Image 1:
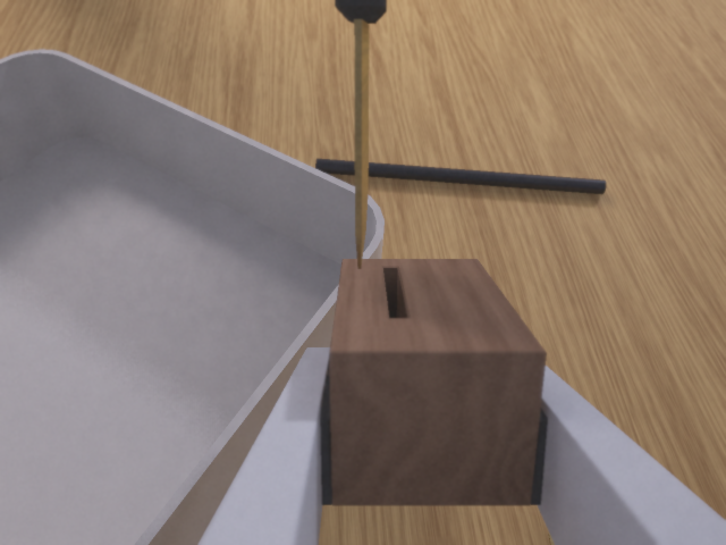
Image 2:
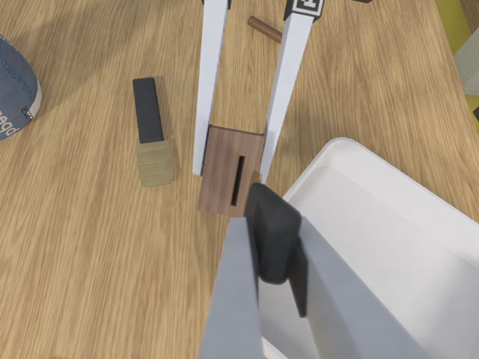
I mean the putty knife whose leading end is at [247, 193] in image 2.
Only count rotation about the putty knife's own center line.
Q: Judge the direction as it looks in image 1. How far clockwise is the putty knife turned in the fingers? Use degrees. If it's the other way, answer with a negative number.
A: 14

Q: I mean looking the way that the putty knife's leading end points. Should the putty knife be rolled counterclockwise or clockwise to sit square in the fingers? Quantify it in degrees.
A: 14 degrees counterclockwise
